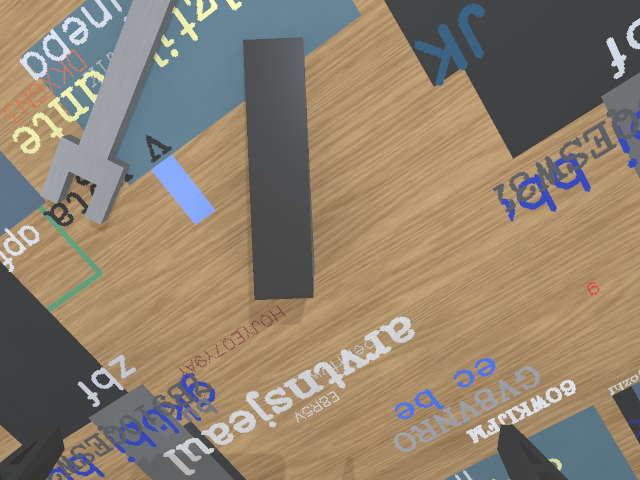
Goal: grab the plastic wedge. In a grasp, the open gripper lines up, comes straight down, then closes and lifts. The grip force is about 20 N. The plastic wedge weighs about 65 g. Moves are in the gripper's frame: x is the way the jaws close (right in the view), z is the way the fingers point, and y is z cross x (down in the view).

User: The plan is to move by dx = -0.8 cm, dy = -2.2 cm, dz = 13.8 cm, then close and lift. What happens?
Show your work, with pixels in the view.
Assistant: Open fingertips: (175, 203) and (393, 202)
Their height above the table: 1.3 cm
Way in: clear.
The fingers overlap it by 1.6 cm from their tips.
Width at the pads: 2.7 cm
Once gripped, the pads press on it head-on.
Weight: about 65 g
Center of mass: (282, 200), 0.2 cm horizontally from the middle of where it's gripped
The pads can hold that.
Answer: It's held firmly, and lifts cleanly.

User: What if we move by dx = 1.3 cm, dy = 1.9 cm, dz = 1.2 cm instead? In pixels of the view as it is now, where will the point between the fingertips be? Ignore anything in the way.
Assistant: (332, 458)

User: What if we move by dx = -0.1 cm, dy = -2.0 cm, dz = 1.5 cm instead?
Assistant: (277, 334)

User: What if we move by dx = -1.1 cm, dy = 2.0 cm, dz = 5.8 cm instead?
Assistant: (264, 369)

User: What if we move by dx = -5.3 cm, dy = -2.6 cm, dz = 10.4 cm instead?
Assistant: (174, 215)

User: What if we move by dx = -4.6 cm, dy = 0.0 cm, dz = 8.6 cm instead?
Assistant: (184, 288)

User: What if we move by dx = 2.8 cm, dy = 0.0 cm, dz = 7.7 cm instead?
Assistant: (366, 298)

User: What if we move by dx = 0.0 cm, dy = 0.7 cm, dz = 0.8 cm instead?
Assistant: (283, 437)
